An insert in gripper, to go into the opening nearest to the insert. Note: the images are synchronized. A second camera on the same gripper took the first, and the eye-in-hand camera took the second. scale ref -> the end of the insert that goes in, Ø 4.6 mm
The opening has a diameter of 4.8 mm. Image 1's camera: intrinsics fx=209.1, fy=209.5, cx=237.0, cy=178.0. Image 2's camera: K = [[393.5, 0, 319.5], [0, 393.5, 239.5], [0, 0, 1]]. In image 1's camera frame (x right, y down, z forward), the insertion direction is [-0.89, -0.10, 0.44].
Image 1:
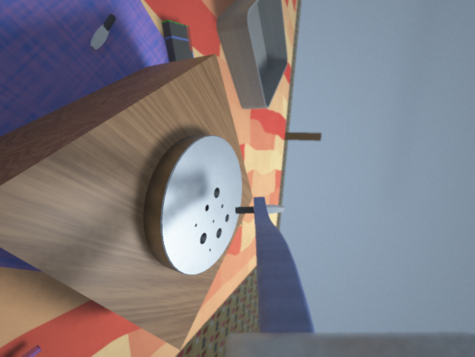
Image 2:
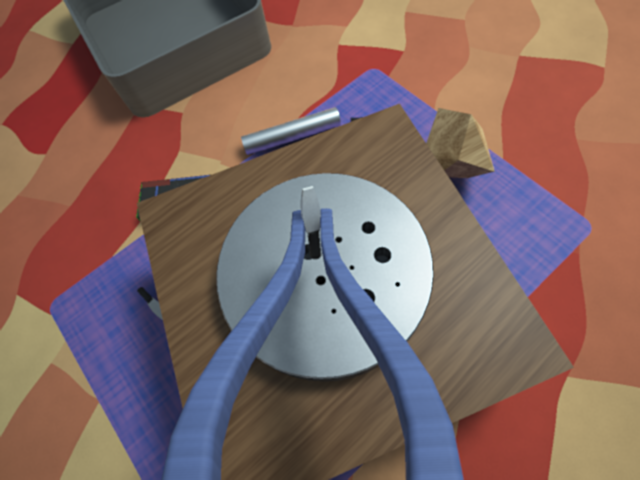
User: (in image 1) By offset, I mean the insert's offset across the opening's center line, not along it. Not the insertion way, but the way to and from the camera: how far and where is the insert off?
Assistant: 2.8 mm too far from the camera

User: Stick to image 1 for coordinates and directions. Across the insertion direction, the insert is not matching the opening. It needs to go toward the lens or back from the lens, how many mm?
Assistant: Toward the lens, 2.8 mm.

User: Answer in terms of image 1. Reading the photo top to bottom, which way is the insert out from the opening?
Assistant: Toward the top

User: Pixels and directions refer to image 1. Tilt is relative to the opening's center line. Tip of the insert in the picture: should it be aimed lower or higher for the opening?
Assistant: higher

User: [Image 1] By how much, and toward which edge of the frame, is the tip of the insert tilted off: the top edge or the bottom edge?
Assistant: 13.0° toward the bottom edge

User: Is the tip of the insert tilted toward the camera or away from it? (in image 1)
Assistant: toward
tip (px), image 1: (235, 210)
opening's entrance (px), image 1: (207, 208)
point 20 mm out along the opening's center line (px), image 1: (232, 213)
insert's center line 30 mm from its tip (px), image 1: (281, 208)
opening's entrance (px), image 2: (320, 280)
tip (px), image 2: (315, 255)
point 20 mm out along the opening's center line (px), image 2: (316, 264)
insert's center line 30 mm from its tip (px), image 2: (308, 193)
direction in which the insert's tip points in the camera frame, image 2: [0.08, 0.75, 0.65]
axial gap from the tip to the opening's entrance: 20.6 mm
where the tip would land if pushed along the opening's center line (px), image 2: (320, 273)
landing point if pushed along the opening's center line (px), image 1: (209, 205)

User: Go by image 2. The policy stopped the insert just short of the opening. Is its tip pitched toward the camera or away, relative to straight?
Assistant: Its tip is pitched toward the camera.

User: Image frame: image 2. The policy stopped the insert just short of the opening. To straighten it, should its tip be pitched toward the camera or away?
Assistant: Its tip should be pitched away from the camera.
